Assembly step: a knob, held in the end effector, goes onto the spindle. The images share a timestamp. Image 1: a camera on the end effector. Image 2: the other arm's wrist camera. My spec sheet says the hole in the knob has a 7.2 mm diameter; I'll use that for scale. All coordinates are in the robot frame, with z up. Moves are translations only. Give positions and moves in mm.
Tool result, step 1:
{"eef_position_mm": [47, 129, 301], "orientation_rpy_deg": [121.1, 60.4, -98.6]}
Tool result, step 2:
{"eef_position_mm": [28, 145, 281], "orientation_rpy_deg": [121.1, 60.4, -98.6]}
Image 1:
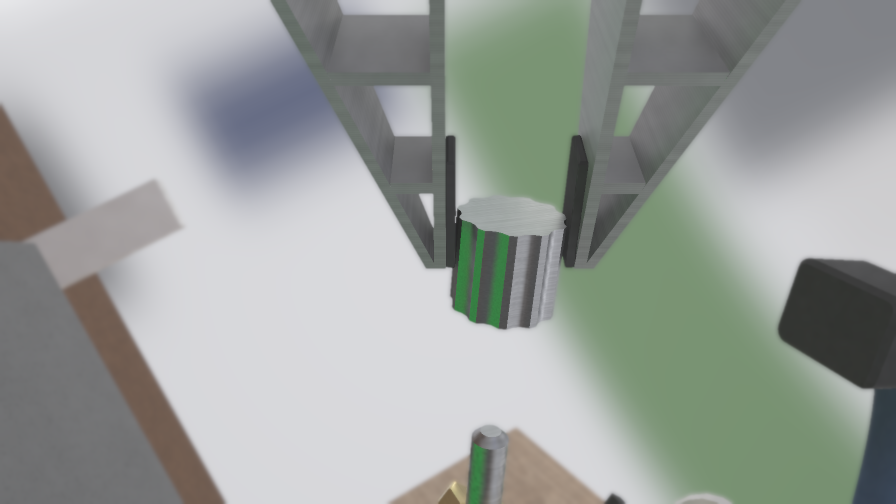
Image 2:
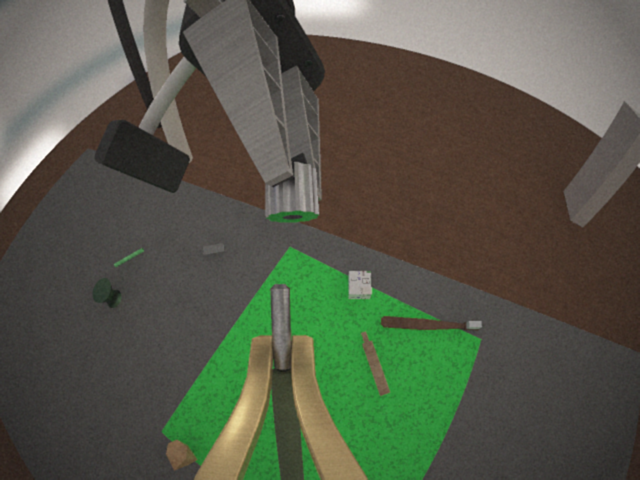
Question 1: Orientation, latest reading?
[121.1, 60.4, -98.6]
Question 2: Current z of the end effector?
281
